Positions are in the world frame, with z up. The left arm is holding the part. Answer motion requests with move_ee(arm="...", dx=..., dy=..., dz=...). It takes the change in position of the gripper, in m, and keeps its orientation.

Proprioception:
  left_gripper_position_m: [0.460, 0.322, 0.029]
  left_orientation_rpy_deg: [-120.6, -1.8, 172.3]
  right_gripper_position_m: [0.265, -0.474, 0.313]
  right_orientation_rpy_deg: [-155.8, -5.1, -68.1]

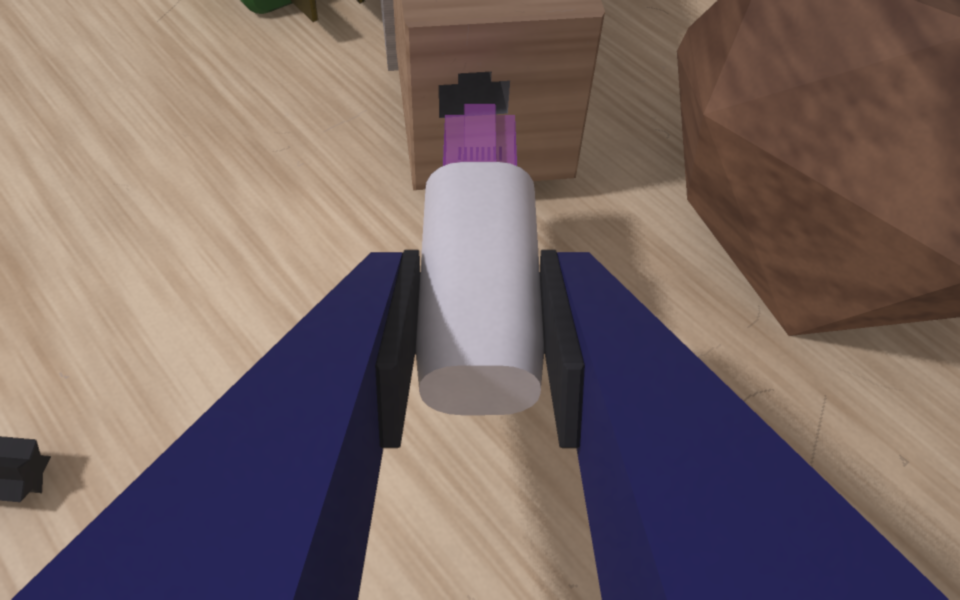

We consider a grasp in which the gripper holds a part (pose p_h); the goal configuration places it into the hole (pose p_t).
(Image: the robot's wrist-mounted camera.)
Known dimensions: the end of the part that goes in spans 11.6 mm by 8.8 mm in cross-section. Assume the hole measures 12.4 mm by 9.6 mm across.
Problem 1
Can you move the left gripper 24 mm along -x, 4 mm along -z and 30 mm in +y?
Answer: move_ee(arm="left", dx=-0.024, dy=0.030, dz=-0.004)

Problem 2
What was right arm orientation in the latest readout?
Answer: [-155.8, -5.1, -68.1]
